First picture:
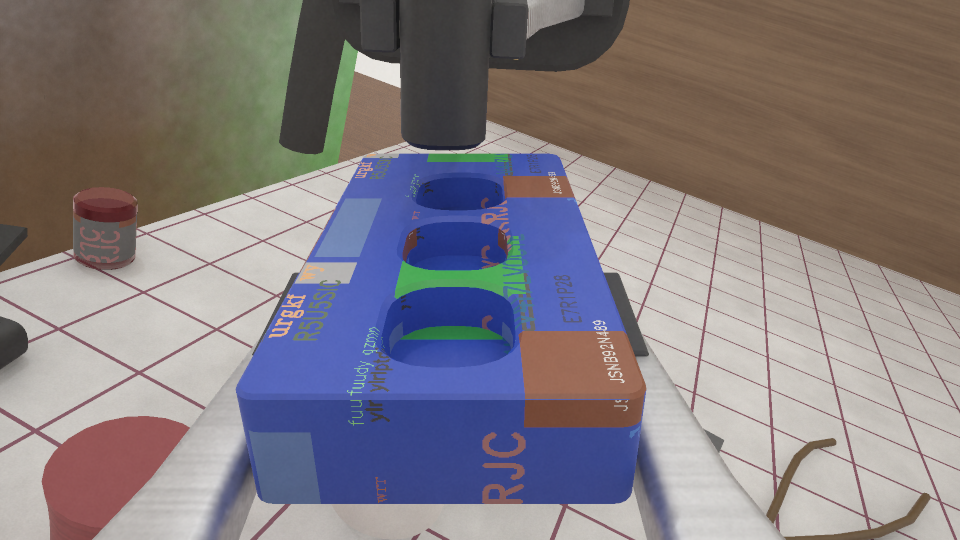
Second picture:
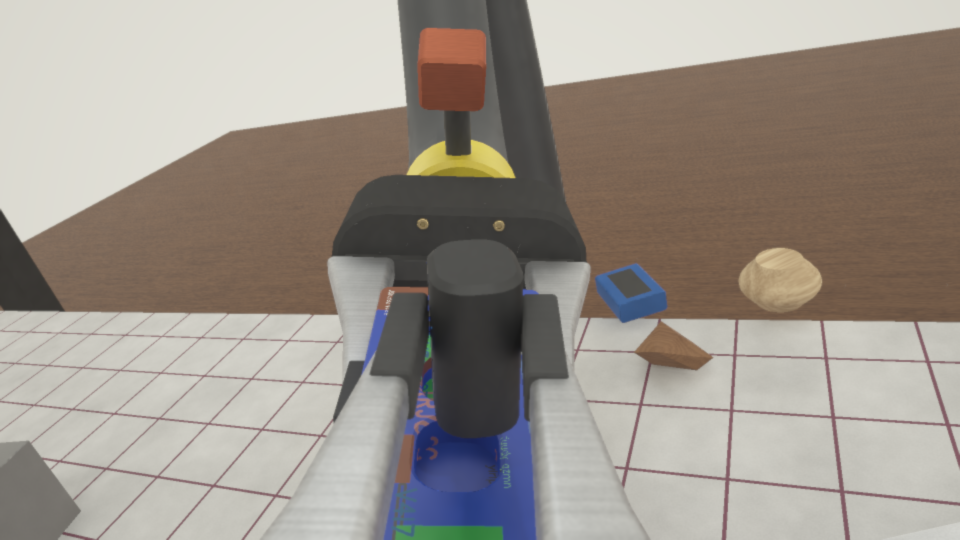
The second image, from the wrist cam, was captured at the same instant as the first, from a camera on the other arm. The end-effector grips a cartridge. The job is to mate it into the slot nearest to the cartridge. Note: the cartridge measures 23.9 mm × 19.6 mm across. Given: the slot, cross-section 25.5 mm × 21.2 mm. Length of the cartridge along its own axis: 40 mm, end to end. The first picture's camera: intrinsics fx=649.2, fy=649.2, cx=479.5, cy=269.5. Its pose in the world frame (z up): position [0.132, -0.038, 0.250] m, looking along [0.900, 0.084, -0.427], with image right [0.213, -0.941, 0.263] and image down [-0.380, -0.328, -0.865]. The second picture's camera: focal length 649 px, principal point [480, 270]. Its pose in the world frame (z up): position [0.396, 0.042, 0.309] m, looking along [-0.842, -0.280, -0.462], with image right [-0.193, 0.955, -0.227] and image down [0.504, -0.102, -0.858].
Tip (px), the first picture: [442, 138]
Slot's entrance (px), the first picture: [460, 190]
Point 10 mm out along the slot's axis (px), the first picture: [459, 150]
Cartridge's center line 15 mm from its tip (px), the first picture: [443, 73]
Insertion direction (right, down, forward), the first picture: [0.00, 0.90, 0.45]
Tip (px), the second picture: [475, 407]
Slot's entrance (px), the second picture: [457, 449]
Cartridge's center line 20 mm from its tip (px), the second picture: [474, 338]
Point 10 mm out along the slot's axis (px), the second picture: [458, 418]
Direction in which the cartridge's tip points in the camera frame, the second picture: [0.00, 0.88, 0.47]
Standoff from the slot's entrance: 0.0132 m
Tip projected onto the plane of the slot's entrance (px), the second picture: [473, 449]
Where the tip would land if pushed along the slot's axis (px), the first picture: [443, 190]
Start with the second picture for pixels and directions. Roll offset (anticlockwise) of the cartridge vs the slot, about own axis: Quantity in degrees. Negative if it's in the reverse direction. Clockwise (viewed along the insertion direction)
7.1
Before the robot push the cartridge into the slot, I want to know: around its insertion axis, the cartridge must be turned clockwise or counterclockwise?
Clockwise
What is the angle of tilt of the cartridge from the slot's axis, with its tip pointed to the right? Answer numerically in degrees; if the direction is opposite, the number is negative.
2.4
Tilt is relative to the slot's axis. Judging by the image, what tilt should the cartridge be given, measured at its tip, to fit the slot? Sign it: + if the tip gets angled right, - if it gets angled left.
-2.4°
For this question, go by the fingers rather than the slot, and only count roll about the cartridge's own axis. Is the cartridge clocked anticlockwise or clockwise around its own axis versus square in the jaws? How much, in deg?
10.1° anticlockwise
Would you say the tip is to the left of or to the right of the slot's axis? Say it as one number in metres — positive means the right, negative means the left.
0.0040
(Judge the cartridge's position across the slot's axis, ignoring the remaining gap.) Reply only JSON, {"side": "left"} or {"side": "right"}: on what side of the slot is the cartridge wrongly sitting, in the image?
{"side": "right"}
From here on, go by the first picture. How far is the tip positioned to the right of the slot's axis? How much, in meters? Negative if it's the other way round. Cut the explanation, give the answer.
-0.0040
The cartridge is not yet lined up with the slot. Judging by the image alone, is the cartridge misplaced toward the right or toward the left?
Toward the left
